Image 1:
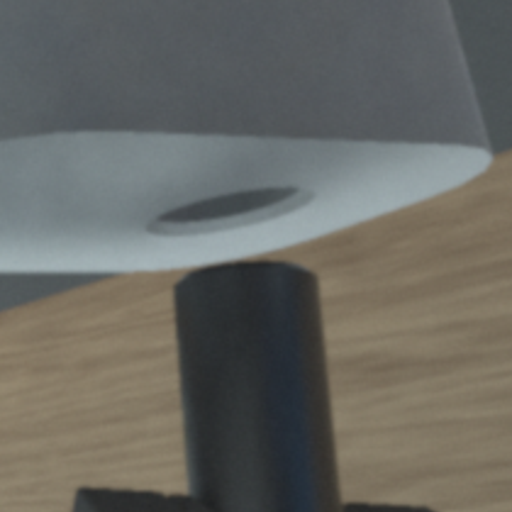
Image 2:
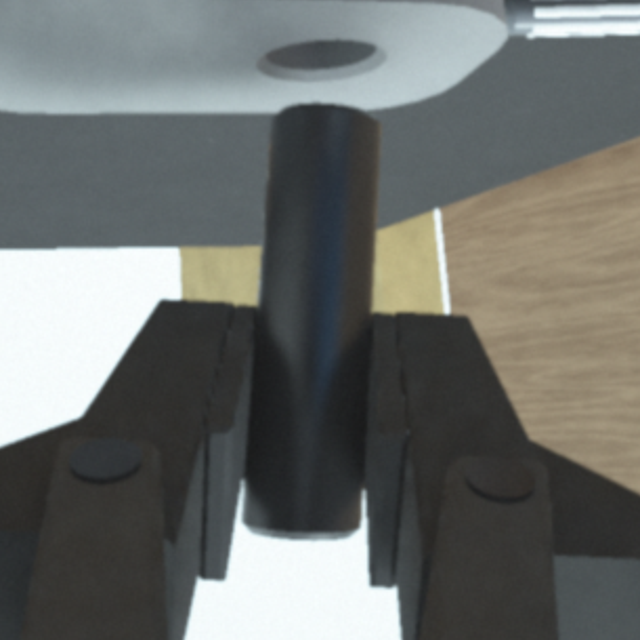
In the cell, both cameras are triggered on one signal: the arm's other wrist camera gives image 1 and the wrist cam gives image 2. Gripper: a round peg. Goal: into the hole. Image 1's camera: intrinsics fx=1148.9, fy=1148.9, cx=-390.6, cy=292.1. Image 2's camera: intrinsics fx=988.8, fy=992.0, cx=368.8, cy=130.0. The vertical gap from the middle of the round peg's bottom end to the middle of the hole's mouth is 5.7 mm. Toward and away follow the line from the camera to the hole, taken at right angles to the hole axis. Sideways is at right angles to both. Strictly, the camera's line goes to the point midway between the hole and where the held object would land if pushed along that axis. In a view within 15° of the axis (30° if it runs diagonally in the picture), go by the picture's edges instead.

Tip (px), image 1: (243, 275)
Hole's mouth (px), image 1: (228, 213)
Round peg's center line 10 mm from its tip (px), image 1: (252, 388)
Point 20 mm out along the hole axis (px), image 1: (279, 438)
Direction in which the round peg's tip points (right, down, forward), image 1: [0.05, -0.97, 0.24]
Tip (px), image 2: (327, 115)
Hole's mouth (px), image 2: (322, 61)
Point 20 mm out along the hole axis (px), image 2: (337, 256)
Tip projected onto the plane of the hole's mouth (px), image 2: (322, 61)
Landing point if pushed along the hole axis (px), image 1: (229, 213)

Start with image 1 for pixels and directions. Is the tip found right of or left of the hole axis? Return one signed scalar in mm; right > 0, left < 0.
0

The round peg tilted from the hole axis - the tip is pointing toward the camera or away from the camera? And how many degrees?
Away, 4 degrees
